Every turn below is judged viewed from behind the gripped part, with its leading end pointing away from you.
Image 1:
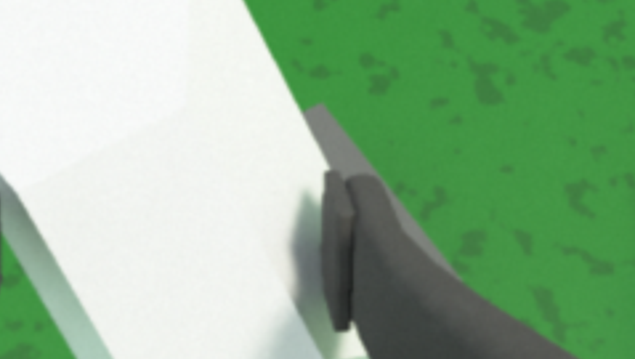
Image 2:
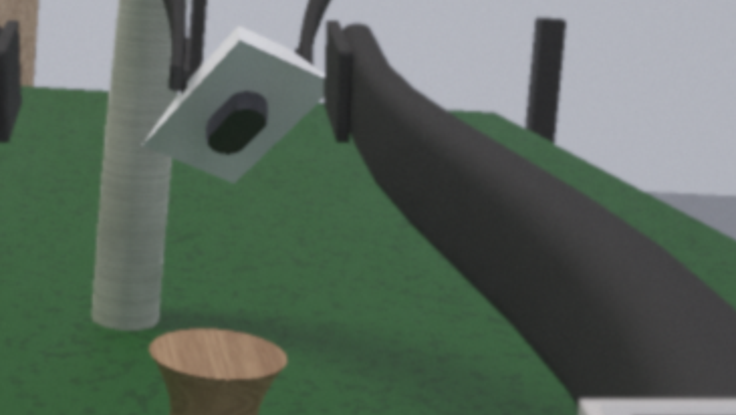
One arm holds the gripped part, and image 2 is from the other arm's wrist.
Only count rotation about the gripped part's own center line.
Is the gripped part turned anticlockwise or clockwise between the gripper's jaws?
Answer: Anticlockwise
